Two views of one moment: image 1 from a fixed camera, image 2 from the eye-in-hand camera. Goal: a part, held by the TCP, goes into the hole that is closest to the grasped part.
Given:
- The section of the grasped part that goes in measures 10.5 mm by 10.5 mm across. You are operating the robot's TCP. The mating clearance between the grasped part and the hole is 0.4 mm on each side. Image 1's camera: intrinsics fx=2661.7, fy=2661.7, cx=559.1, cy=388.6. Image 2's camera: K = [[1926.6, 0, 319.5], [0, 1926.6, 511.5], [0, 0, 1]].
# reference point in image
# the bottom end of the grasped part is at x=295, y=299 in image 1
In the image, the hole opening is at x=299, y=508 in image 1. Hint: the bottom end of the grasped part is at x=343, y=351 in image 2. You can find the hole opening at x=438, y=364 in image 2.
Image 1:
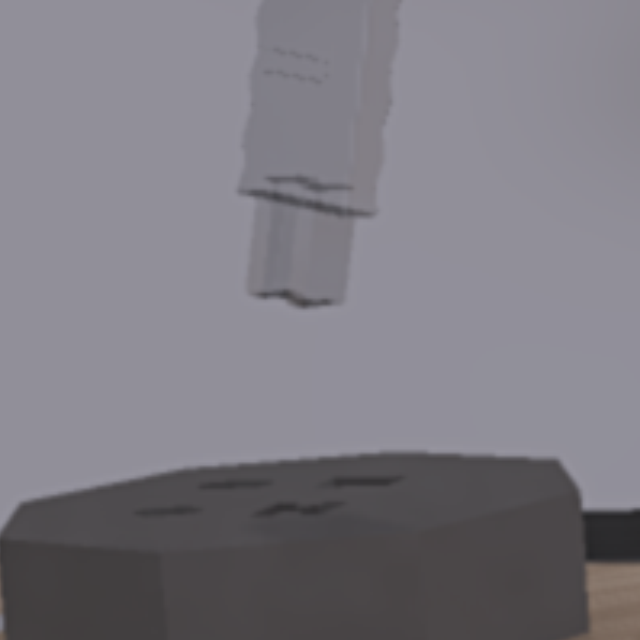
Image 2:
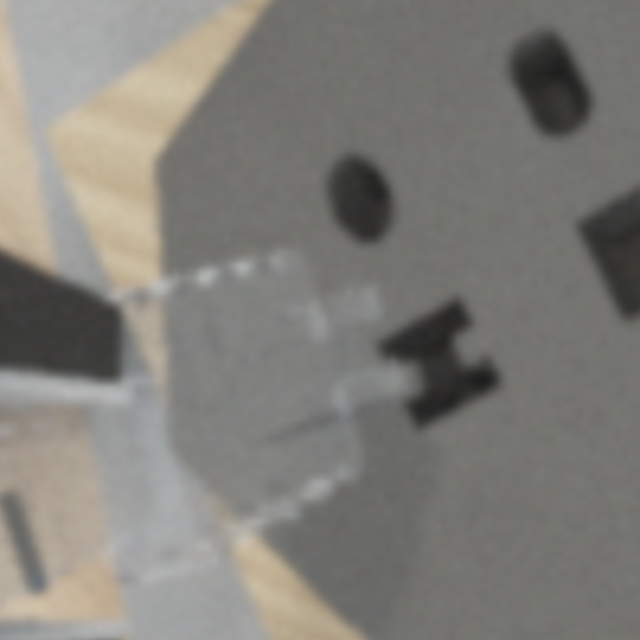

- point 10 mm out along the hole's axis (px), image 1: x=294, y=441
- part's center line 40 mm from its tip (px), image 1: x=327, y=26
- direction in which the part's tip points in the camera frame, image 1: [-0.14, 0.97, 0.20]
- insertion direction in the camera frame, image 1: [0.07, 0.99, 0.11]
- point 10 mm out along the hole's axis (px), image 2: x=406, y=357
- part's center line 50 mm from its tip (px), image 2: x=130, y=440
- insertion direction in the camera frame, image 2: [0.40, 0.00, 0.92]
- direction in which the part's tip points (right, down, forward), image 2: [0.32, -0.21, 0.93]
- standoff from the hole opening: 31 mm
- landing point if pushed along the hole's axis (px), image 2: x=451, y=373
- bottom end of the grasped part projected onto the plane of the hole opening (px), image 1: x=311, y=507

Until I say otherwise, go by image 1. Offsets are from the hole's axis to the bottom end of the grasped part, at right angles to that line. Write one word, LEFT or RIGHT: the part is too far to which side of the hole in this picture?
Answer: RIGHT

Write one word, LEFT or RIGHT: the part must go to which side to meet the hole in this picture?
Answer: LEFT

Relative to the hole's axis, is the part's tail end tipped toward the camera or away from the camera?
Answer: toward

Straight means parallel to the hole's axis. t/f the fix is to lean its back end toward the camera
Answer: false

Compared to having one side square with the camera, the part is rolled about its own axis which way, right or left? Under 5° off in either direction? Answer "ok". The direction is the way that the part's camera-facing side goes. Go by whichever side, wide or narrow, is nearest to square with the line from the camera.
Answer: left

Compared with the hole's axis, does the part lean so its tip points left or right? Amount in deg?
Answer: left, 11°

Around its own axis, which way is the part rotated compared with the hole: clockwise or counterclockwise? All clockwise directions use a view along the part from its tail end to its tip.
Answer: clockwise

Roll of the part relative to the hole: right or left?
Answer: left

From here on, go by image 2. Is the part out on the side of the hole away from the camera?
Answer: No
